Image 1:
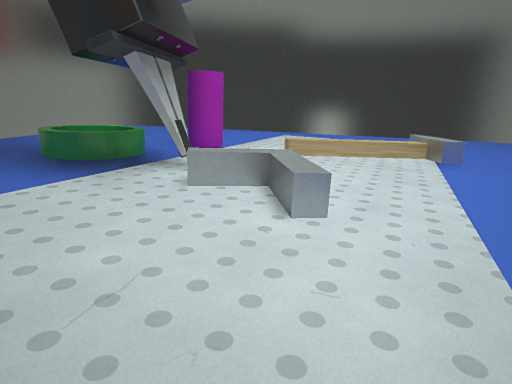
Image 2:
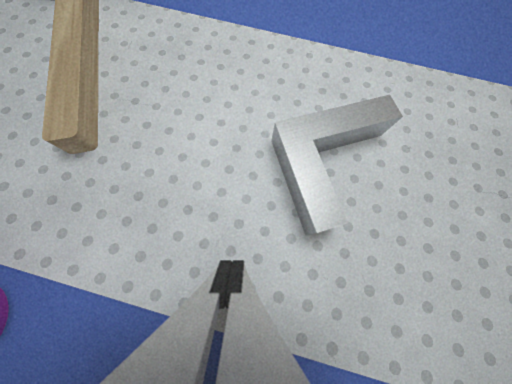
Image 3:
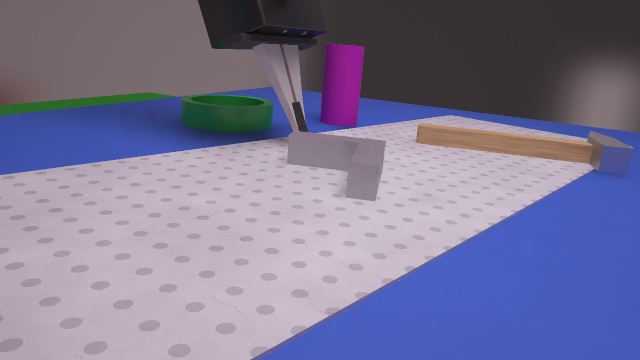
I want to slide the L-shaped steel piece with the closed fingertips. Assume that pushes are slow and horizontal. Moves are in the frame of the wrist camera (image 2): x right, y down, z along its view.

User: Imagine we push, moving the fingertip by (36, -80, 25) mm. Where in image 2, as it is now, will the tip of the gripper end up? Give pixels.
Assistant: (287, 137)

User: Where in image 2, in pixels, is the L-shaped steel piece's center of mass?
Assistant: (324, 151)

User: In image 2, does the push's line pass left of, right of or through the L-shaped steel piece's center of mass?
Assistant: Left of it

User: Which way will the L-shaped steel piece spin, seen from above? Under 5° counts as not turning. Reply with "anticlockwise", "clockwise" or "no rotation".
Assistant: clockwise
